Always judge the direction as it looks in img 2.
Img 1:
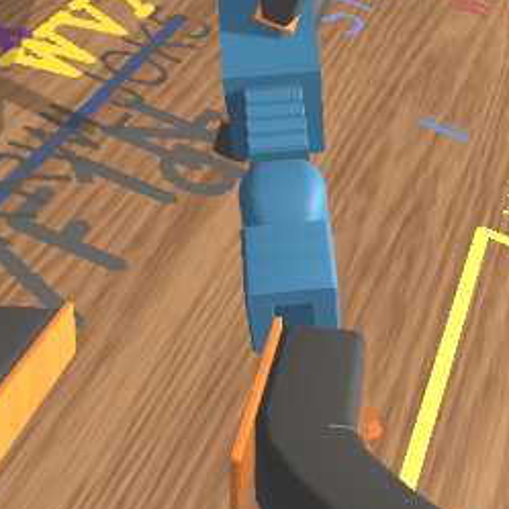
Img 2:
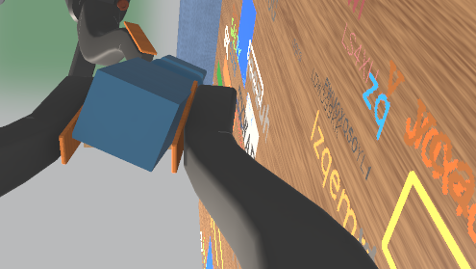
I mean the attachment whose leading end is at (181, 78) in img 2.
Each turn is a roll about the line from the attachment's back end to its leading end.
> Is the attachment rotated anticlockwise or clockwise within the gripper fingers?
clockwise
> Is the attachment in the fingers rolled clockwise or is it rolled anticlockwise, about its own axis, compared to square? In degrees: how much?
19.5° clockwise
